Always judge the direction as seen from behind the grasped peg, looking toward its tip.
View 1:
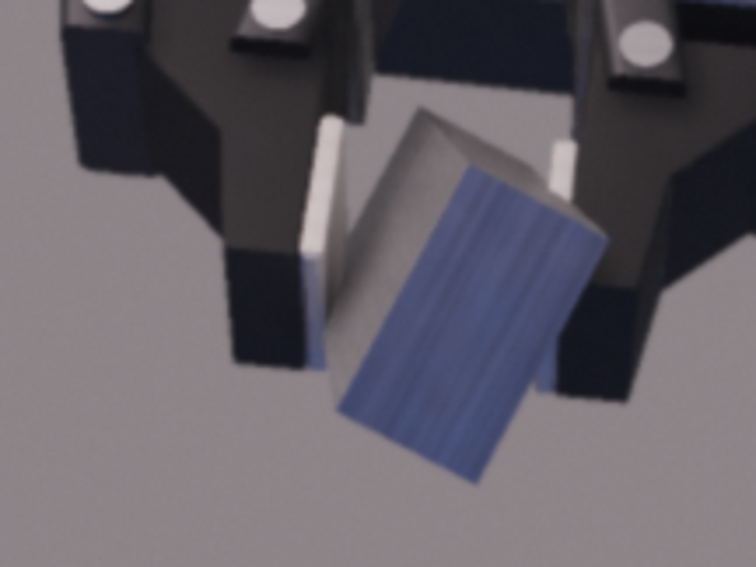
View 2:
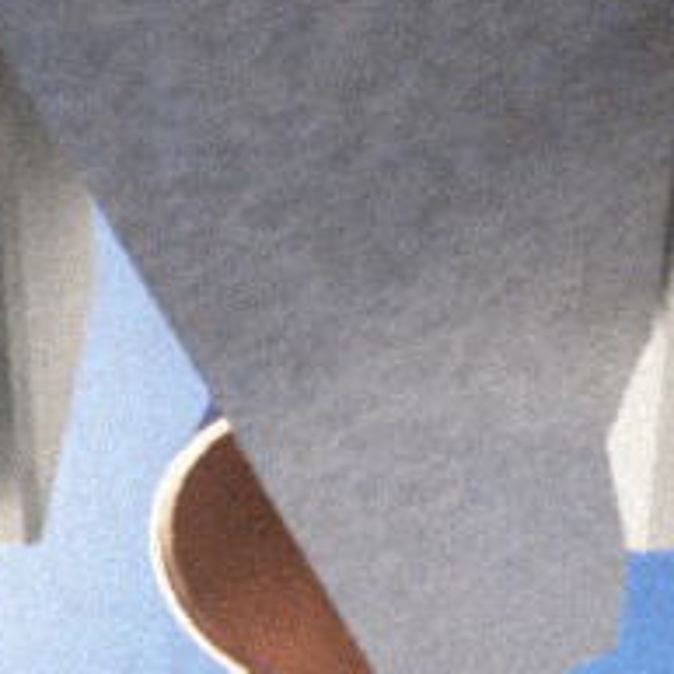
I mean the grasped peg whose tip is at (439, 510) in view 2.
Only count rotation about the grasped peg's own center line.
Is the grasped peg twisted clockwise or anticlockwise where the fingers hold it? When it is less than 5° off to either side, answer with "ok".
anticlockwise
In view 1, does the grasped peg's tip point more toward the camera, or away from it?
toward
